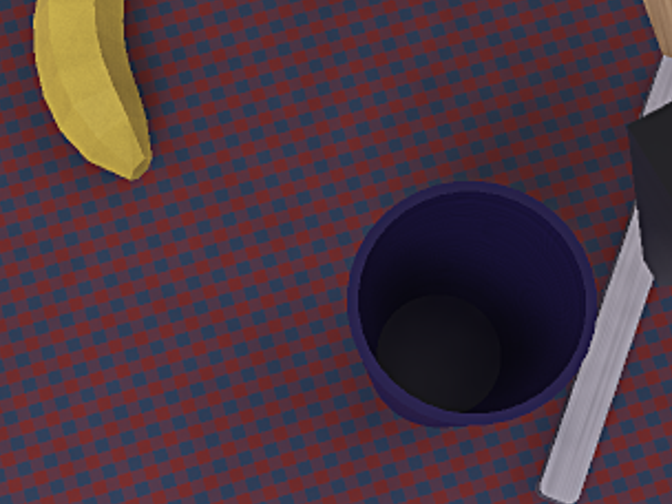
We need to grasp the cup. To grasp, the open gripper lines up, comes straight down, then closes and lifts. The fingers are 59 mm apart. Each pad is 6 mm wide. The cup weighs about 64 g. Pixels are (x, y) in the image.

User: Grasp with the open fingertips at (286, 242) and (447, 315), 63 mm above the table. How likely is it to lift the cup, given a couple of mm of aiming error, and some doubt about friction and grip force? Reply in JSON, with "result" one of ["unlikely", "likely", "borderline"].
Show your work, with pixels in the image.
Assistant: Way in: clear.
The fingers overlap it by 27 mm from their tips.
Width at the pads: 6 mm
Once gripped, the pads press on it head-on.
Weight: about 64 g
Center of mass: (452, 333), 35 mm horizontally from the middle of where it's gripped
The pads can hold that.
Answer: {"result": "likely"}
